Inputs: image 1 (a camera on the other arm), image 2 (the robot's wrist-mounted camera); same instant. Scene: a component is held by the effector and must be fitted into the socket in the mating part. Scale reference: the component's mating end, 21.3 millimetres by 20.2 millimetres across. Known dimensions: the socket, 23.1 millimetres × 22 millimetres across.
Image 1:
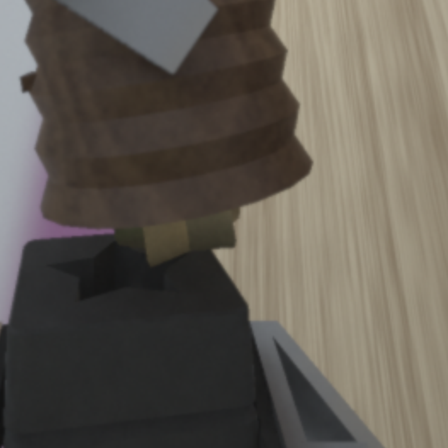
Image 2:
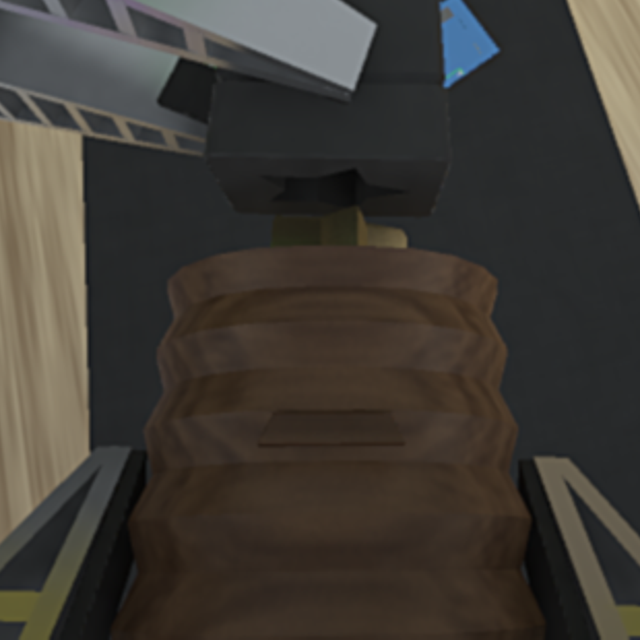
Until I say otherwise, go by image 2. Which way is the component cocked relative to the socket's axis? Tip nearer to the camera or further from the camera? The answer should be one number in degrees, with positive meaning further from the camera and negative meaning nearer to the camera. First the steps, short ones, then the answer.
If it were straight, the component would be seen about 78° from end-on
It's seen about 71° from end-on
Its rear end leans 78 - 71 = 7° nearer to the camera, so its tip points further from the camera
Answer: 7
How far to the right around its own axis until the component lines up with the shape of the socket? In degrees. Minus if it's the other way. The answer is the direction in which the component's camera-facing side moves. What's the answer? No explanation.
-1
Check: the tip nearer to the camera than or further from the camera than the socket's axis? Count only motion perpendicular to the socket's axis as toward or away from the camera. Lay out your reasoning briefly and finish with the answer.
Image 2: tip at (333, 230), socket at (330, 190)
Image 1: tip at (183, 238), socket at (120, 268)
Let g be the gap along the axis, d the offset away from image 2's camera, and s the offset to the right in image 2
s ≈ 0.8 mm
In image 2 it looks 5.6 mm out along the axis: 0.97 g + 0.25 d = 5.6
In image 1 it looks 10.0 mm across the axis (right is positive): 1.0 d - 0.05 s = 10.0
Solving: g = 3.2 mm, d = 10.0 mm
Answer: further
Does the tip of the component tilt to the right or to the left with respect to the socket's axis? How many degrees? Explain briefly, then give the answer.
Tip at (333, 230)
30 mm back along its center line: (331, 484)
If it were straight, that would be at (325, 485)
The difference has a component of 5.4 px to the right
At about 7.92 px/mm, that's 5.4 / 7.92 = 0.7 mm
Its rear end leans asin(0.7 / 30) = 1° that way, so its tip points to the left
Answer: 1 degree left
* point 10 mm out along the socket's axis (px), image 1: (119, 195)
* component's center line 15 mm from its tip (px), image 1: (166, 135)
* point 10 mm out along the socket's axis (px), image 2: (327, 267)
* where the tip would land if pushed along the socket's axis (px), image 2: (334, 207)
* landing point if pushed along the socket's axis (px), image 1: (184, 261)
